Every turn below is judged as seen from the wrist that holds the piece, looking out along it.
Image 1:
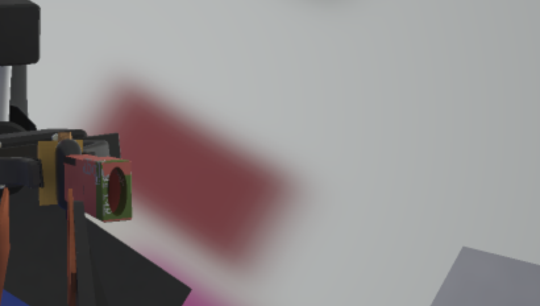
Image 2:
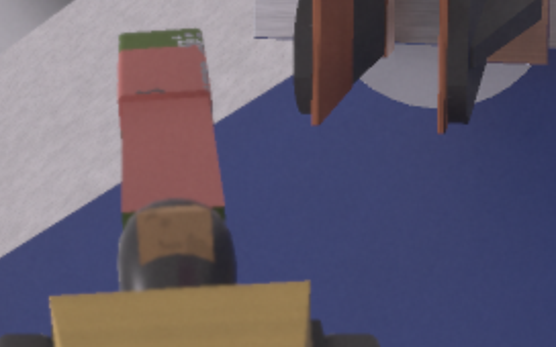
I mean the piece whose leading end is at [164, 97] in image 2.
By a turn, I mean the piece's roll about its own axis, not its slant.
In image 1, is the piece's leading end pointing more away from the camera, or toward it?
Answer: toward

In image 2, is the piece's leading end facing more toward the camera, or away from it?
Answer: away

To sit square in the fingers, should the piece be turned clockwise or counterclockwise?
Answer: clockwise

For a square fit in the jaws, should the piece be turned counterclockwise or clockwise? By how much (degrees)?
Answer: clockwise, 4.8 degrees
